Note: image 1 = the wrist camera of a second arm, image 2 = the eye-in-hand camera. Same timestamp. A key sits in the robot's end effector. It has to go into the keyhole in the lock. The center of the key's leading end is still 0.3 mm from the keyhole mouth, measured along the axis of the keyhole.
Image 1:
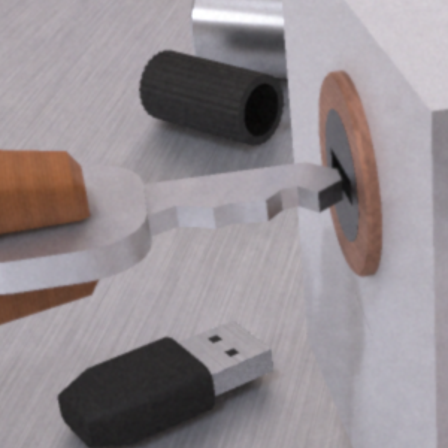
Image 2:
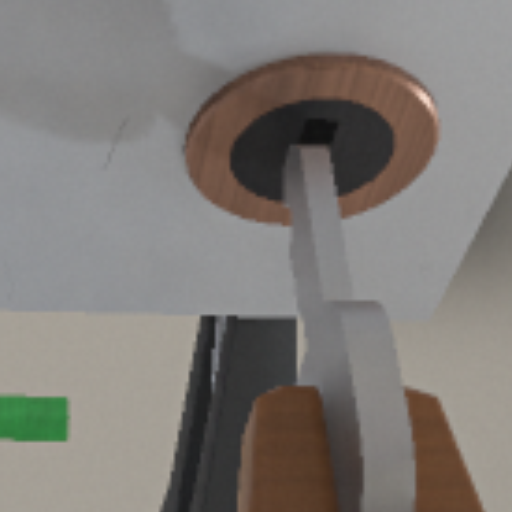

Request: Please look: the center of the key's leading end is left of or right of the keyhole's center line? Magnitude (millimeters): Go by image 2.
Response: Left, 1.0 mm
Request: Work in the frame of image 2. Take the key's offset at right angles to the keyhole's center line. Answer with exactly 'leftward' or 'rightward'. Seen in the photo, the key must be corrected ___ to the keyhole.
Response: rightward
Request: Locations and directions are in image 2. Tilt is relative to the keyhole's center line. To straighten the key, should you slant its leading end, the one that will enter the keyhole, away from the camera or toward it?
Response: toward
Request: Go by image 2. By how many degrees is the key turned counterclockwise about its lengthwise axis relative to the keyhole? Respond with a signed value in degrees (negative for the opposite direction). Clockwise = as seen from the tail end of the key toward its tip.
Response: +1
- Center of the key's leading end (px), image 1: [340, 184]
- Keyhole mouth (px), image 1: [341, 175]
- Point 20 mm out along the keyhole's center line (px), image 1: [157, 202]
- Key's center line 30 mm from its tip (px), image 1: [60, 224]
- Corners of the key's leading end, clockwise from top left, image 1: [337, 169], [341, 179], [343, 199], [338, 189]
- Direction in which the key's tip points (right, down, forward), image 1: [0.97, -0.16, 0.21]
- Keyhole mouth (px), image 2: [311, 153]
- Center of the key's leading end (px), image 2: [300, 155]
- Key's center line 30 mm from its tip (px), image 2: [344, 441]
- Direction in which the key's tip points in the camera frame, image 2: [0.03, -0.77, 0.64]
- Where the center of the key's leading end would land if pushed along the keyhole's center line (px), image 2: [300, 153]
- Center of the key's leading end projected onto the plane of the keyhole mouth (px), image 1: [342, 184]
